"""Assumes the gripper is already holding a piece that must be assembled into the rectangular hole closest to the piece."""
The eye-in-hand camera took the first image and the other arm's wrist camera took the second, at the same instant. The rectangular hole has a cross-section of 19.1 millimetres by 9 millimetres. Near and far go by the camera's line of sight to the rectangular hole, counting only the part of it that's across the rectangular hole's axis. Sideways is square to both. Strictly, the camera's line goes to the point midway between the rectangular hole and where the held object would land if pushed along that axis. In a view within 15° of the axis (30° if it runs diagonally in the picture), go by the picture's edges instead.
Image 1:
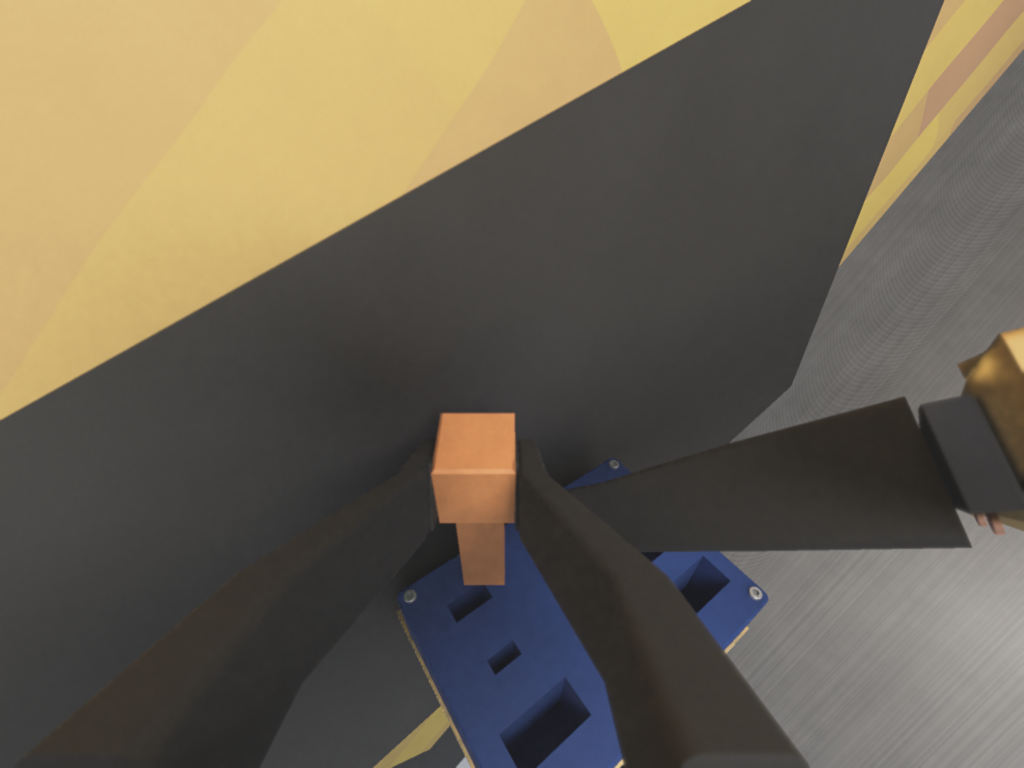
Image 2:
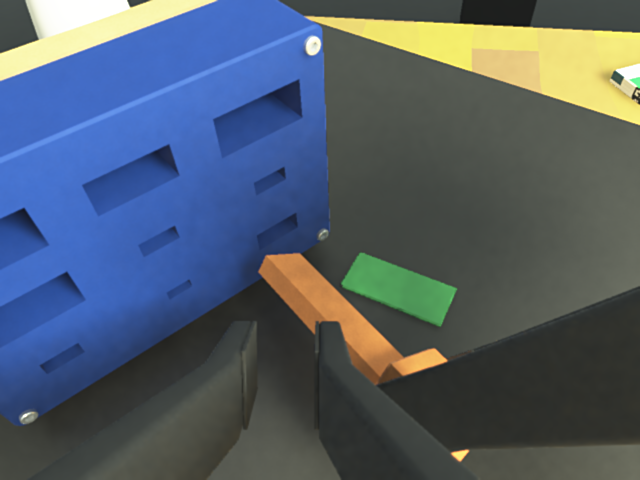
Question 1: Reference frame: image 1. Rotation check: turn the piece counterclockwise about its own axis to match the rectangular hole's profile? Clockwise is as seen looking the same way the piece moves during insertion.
Yes
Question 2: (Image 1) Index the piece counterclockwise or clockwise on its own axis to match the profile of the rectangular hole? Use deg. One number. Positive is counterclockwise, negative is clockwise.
35
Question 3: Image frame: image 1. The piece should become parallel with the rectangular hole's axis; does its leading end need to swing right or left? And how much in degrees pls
0 degrees
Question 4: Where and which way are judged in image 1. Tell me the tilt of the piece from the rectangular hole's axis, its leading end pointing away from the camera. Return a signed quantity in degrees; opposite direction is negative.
0
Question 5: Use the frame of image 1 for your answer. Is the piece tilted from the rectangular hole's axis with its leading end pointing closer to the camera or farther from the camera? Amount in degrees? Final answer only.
0 degrees
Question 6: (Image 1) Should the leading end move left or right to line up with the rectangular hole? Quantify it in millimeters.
Left, 8 mm
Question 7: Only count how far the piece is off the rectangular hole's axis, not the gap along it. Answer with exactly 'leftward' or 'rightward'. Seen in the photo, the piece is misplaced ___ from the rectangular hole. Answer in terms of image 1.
rightward
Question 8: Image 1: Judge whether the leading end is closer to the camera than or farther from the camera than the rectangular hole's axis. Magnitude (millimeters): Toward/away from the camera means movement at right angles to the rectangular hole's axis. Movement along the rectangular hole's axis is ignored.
Farther, 4 mm
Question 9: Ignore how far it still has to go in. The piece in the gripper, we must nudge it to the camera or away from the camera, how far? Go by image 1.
To the camera, 4 mm.
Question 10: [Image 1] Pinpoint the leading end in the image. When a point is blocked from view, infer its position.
(484, 577)
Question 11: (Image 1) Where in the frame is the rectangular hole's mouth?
(469, 601)
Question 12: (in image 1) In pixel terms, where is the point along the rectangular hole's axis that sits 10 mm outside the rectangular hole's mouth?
(468, 591)
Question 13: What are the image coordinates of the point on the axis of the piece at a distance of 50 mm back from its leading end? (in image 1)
(480, 515)
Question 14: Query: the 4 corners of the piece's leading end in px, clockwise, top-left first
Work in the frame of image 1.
(467, 571), (502, 571), (502, 583), (467, 583)
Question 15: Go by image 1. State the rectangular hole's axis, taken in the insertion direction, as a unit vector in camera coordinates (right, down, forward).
[0.00, 0.77, 0.64]
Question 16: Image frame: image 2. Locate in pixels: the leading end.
(277, 260)
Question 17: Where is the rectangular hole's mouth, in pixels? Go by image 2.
(277, 231)
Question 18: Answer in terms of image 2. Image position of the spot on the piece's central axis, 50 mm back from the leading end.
(363, 351)
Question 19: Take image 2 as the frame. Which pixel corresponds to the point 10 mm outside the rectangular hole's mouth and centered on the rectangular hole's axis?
(292, 245)
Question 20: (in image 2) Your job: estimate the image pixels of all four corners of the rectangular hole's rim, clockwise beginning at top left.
(256, 235), (296, 212), (297, 227), (259, 250)
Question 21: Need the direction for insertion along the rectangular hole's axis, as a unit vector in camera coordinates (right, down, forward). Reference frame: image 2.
[-0.62, -0.58, 0.53]
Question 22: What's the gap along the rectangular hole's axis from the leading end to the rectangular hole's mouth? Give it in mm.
12 mm
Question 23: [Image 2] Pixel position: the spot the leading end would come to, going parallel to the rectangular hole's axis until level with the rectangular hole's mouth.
(260, 241)
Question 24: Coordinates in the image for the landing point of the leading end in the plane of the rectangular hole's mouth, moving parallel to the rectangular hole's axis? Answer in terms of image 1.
(485, 589)
